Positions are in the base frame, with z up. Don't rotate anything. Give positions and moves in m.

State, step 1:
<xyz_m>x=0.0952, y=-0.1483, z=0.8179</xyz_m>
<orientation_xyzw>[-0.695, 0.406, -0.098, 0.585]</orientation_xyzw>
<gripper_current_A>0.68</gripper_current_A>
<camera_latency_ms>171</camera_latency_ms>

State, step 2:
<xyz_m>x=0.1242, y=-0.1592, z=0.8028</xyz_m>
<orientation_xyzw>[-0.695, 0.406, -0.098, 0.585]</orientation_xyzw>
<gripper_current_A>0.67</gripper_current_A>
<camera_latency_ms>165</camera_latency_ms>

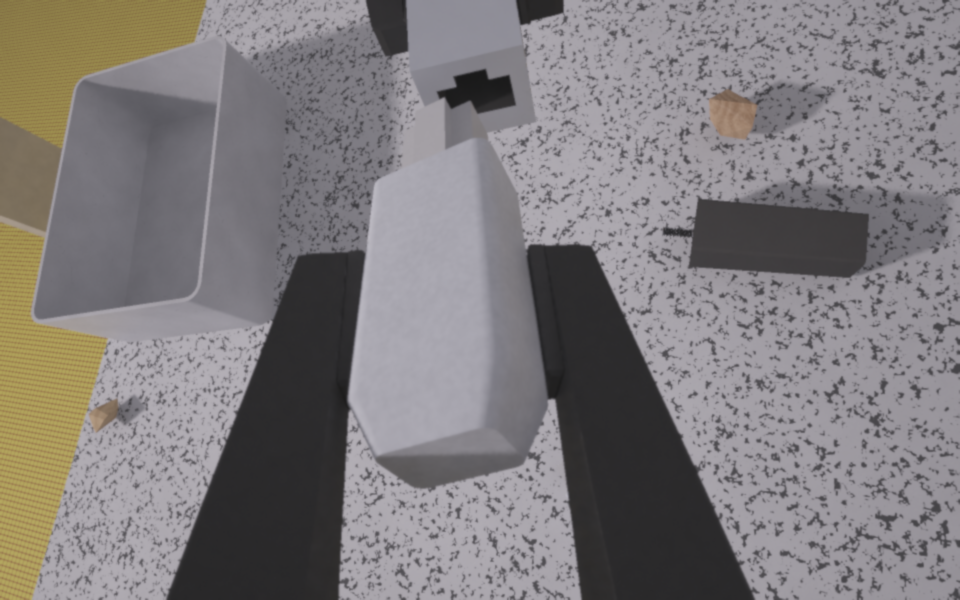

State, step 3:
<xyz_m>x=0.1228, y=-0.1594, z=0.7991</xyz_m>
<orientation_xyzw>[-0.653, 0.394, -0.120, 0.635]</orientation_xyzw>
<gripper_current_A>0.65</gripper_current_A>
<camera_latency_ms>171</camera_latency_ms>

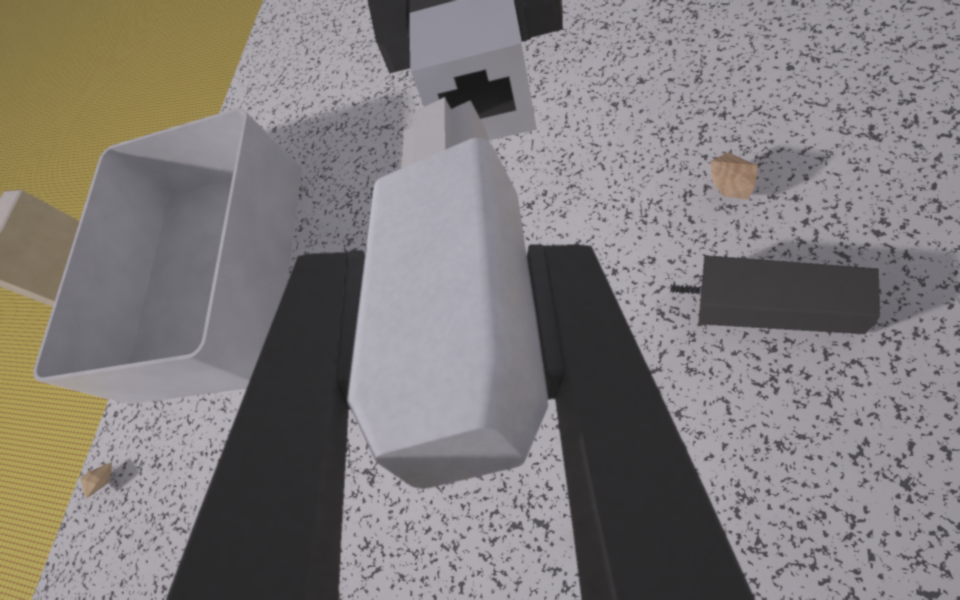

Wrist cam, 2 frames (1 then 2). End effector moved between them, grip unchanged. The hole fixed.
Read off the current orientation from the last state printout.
[-0.653, 0.394, -0.120, 0.635]
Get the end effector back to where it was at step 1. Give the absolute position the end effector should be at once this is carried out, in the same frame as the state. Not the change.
x=0.0952, y=-0.1483, z=0.8179
